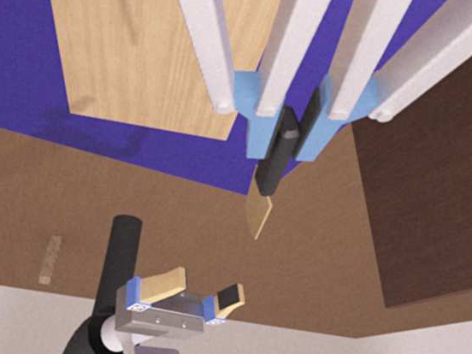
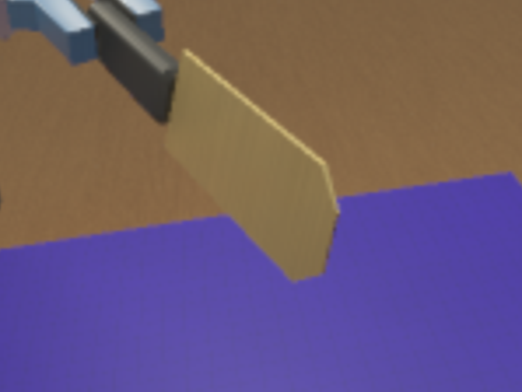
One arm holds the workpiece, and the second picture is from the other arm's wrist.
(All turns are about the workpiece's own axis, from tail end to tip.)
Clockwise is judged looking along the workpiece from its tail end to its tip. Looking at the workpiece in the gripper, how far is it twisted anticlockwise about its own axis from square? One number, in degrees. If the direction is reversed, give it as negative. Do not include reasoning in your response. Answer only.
17
